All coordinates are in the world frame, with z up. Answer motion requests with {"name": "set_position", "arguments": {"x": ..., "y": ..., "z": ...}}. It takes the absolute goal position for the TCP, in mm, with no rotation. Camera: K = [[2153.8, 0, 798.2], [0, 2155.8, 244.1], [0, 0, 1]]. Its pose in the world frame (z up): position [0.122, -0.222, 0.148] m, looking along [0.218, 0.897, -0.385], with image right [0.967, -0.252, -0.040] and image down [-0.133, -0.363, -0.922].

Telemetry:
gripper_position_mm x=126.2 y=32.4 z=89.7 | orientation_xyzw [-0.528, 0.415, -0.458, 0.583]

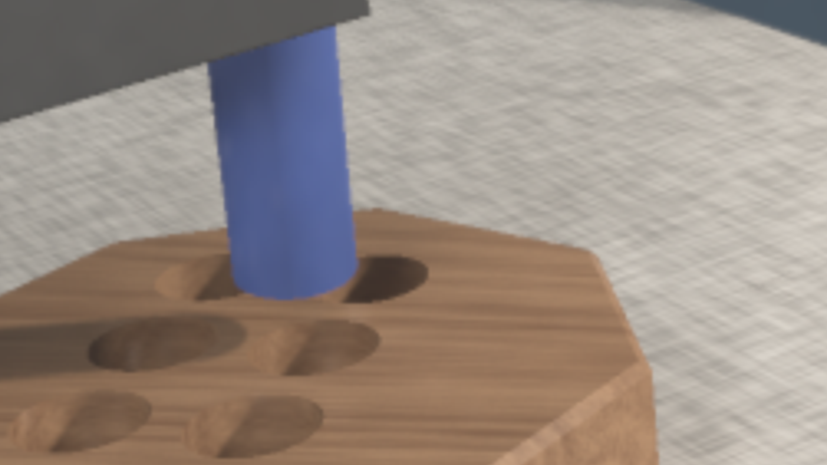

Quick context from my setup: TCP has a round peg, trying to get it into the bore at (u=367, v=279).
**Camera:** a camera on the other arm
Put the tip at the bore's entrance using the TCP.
{"name": "set_position", "arguments": {"x": 135.3, "y": 46.4, "z": 81.3}}
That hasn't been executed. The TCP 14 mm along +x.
{"name": "set_position", "arguments": {"x": 140.2, "y": 32.4, "z": 89.7}}
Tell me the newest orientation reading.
[-0.528, 0.415, -0.458, 0.583]
